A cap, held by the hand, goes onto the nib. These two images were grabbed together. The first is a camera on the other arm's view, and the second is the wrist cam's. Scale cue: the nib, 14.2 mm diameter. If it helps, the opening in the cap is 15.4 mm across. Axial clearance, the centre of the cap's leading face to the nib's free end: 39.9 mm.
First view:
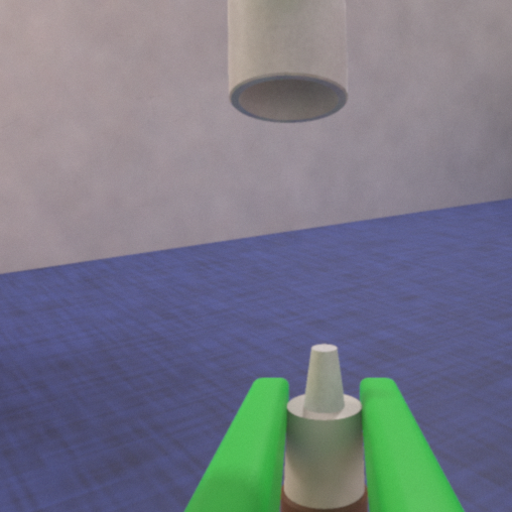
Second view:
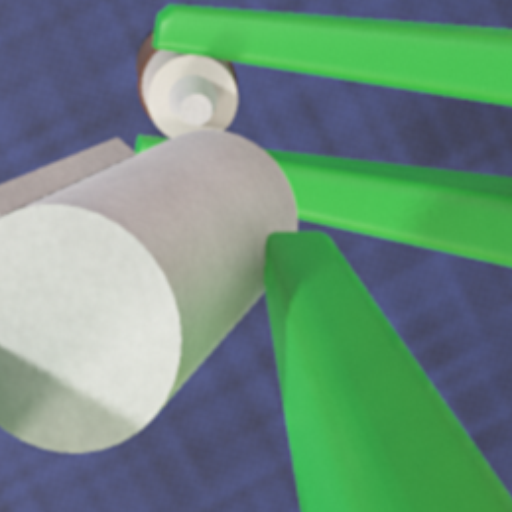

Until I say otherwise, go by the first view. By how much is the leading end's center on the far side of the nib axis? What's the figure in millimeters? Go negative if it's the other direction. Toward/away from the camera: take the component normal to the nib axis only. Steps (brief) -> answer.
Leading end at (288, 101), nib at (324, 347)
Gap along the axis ≈ 39.9 mm
Pushed straight on, it lands at (291, 348)
Its miss has a component of 0.5 px to the near side
Scale that way ≈ 1.7 px/mm
Offset = 0.5 / 1.7 = 0.3 mm
Answer: -0.3
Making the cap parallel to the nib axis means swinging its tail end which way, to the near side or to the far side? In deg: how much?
19° to the near side
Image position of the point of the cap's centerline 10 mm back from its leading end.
(287, 39)
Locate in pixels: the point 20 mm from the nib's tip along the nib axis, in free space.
(324, 229)
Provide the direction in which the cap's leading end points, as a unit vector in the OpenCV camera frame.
[0.03, 0.99, -0.11]
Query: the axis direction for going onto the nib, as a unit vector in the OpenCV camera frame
[0.00, 0.98, 0.22]
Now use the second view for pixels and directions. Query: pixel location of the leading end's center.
(211, 216)
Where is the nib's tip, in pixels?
(196, 109)
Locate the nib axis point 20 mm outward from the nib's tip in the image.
(204, 133)
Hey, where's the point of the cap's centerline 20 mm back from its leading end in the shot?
(154, 259)
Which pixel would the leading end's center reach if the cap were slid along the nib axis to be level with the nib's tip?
(193, 149)
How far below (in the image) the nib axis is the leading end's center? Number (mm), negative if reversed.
+5.5
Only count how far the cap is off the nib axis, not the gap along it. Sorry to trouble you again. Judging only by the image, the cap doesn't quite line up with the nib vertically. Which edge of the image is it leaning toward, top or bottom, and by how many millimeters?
Bottom, 5.5 mm
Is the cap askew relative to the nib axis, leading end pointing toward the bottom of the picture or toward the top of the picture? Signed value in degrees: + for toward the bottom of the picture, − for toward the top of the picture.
+1
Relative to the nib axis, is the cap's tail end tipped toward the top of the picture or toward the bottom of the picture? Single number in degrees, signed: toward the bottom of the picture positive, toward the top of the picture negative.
-1
